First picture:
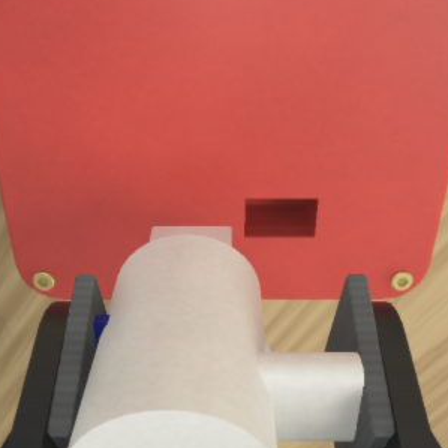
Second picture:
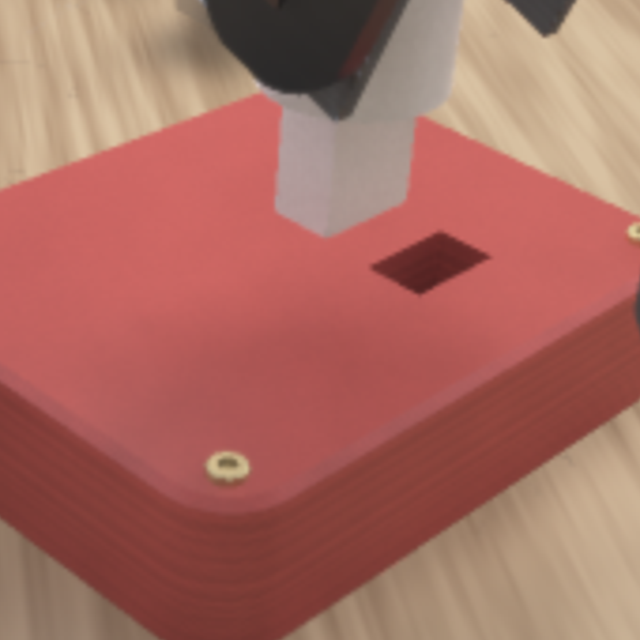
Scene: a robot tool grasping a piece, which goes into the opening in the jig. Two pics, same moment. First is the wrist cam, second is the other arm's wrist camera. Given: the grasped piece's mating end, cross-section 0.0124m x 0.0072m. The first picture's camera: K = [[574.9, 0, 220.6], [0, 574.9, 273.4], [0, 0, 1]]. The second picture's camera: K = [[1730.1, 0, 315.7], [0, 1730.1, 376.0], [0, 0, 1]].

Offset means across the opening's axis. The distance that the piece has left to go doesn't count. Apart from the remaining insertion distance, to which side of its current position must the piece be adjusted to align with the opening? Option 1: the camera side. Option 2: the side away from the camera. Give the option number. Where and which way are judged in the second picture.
2
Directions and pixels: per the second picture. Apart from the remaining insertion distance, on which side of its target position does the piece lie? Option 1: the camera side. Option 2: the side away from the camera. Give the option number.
1
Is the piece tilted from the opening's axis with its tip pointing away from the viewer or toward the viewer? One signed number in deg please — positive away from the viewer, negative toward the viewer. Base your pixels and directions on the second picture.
0.0
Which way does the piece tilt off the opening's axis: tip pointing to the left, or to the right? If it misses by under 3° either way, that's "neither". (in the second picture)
neither
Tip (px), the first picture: [192, 245]
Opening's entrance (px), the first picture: [280, 218]
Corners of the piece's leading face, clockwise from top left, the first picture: [154, 226], [229, 226], [228, 263], [157, 263]
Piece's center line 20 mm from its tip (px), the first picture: [186, 318]
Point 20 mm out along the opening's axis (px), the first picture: [292, 277]
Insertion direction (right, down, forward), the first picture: [0.00, -0.52, 0.85]
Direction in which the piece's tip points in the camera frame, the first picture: [0.00, -0.52, 0.85]
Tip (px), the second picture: [341, 207]
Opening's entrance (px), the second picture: [430, 262]
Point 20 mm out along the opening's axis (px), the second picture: [451, 100]
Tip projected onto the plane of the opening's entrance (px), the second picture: [331, 304]
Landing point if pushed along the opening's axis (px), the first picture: [195, 213]
